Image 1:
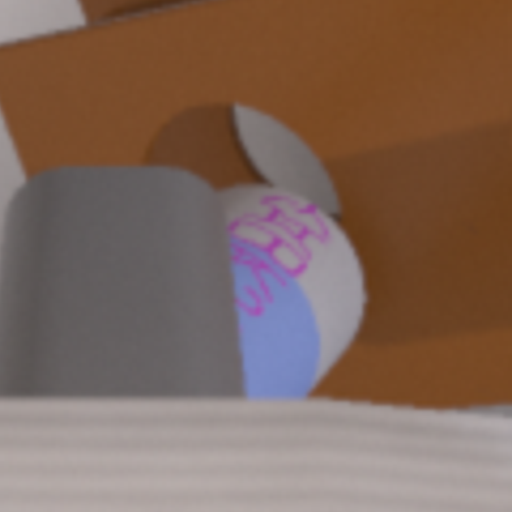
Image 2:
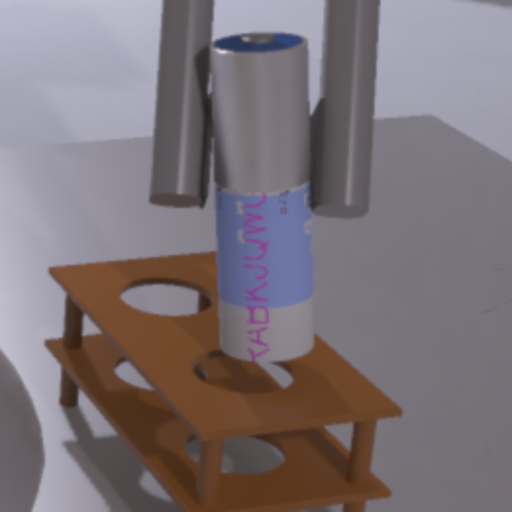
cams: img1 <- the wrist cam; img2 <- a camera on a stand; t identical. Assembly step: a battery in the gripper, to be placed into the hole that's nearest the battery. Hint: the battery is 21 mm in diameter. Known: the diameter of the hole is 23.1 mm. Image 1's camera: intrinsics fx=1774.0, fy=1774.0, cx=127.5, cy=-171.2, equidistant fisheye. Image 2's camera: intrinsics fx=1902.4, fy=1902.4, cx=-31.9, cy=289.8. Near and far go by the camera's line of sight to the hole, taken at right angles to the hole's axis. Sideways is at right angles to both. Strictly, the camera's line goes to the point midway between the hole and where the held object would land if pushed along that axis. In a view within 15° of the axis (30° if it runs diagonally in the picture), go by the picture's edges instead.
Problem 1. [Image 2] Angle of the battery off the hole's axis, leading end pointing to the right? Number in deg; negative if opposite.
7.0
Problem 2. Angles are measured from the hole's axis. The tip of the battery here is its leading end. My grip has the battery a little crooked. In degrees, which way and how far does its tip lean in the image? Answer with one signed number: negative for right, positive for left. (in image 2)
-7.0°
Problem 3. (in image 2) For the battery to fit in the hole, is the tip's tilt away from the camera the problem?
No
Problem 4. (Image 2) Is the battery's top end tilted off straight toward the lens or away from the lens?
Away from the lens, 3.1 degrees.
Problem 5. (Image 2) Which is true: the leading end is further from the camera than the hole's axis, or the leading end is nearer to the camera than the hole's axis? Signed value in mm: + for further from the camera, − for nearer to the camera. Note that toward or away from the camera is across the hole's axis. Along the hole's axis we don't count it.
5.8
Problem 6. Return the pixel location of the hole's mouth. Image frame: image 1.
(238, 206)
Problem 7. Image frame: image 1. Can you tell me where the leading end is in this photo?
(266, 281)
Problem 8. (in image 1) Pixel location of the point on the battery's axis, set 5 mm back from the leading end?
(247, 300)
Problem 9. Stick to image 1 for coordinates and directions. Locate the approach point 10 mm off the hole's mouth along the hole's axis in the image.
(192, 250)
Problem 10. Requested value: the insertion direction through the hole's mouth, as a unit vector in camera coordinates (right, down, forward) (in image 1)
[0.50, -0.25, 0.83]
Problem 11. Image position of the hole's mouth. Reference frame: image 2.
(242, 370)
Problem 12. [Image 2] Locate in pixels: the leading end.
(266, 346)
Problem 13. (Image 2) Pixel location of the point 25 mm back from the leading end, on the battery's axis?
(264, 241)
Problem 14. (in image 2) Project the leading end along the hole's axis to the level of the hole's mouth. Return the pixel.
(265, 362)
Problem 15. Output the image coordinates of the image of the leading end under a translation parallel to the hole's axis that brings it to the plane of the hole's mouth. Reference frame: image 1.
(283, 263)
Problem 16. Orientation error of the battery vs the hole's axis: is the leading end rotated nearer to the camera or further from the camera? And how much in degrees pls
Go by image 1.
7.6° further
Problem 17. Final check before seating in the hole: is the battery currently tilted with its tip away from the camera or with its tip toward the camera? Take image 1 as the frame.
It is tilted with its tip 7.6° away from the camera.
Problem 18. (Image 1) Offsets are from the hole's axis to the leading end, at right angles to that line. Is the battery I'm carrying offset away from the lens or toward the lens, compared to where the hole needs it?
It's offset away from the lens.
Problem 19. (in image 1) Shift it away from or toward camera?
Toward
